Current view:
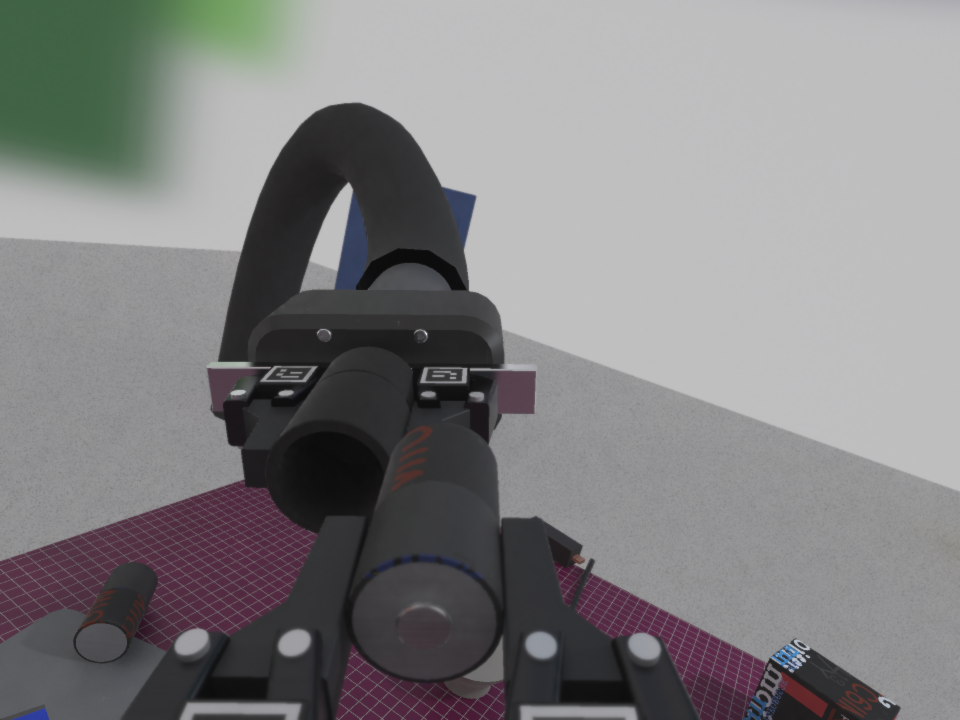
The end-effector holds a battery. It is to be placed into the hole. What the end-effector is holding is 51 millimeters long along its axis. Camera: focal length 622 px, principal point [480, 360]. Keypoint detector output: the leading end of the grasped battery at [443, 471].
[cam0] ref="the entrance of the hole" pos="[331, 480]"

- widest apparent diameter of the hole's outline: 109 px
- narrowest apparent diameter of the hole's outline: 93 px
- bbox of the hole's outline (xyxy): [277, 431, 384, 526]
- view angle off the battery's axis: 29°
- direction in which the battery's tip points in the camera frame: [0.01, -0.32, 0.95]
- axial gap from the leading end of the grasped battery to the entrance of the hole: 10.4 mm
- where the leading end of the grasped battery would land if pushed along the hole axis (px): [445, 451]
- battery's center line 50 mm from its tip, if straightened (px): [424, 623]
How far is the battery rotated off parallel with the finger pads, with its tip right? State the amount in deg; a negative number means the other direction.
0
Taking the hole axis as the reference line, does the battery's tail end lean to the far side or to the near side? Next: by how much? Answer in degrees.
0°
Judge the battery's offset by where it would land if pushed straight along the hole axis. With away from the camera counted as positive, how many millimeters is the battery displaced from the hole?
-17.0 mm
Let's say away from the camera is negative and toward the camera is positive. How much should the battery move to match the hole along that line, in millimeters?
-17.0 mm
